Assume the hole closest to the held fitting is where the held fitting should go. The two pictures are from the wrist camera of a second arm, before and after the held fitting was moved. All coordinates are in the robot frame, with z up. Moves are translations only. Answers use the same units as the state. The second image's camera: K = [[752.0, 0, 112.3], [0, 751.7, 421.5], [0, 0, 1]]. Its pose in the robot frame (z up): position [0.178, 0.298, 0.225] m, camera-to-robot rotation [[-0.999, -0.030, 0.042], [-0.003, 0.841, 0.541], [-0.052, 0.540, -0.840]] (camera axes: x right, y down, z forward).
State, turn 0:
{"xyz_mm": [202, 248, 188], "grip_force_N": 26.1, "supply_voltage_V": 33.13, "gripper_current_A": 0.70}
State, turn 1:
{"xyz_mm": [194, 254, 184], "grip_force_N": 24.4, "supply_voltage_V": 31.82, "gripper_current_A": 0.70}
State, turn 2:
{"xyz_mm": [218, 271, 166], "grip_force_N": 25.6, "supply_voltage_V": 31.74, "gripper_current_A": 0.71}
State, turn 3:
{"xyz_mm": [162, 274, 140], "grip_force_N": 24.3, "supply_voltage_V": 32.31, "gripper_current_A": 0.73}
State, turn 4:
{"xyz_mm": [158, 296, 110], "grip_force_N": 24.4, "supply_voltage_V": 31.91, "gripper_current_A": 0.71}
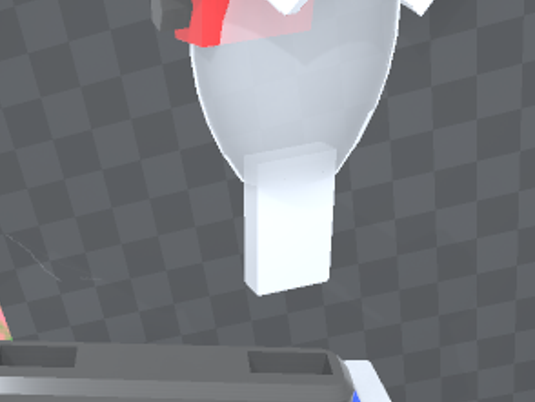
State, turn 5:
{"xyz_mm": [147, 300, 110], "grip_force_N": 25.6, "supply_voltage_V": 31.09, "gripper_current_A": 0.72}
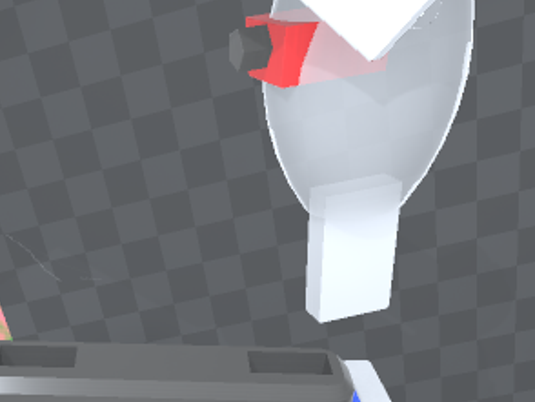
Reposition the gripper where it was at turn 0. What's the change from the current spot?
[55, -52, 78]

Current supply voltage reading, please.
31.09 V
